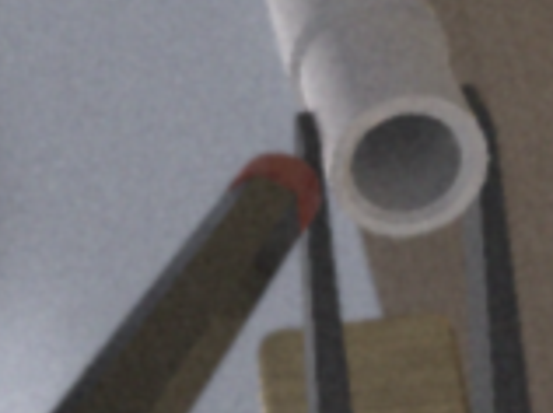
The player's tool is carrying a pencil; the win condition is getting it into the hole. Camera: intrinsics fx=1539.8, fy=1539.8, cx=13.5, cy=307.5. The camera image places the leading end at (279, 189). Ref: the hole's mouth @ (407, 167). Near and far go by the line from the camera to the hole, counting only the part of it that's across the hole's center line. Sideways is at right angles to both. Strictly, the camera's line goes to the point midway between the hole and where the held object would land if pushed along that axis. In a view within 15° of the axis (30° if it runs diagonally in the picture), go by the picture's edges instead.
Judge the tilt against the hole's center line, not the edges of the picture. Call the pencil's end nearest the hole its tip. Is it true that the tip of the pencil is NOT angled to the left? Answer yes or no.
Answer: yes
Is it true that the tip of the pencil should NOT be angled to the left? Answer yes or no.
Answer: no
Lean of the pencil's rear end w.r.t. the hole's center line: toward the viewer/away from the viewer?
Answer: toward
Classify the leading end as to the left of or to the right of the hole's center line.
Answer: left
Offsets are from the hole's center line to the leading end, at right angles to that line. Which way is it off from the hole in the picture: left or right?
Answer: Left
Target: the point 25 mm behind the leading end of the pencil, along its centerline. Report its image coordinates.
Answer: (225, 266)
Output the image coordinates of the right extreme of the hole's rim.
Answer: (462, 150)
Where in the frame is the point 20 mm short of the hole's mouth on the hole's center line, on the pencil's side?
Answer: (438, 246)
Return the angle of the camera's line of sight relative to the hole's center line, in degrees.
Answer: 28
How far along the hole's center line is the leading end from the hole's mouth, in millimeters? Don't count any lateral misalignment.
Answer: 3.7 mm
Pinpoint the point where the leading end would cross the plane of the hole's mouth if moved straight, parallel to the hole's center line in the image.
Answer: (276, 175)
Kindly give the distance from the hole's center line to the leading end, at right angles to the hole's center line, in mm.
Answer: 16.1
